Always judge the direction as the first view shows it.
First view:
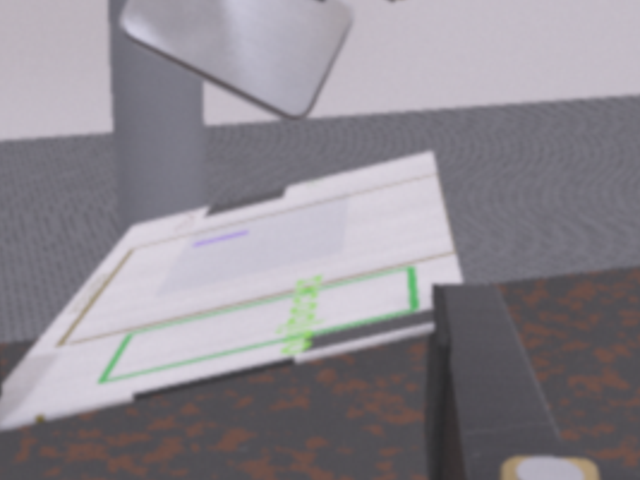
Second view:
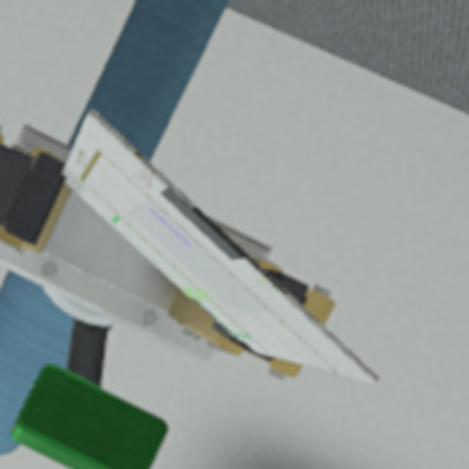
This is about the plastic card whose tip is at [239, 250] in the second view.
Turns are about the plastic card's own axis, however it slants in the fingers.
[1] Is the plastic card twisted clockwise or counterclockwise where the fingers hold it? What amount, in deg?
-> Counterclockwise, 15.6°
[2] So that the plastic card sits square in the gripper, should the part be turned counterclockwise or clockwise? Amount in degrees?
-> Clockwise, 15.6°
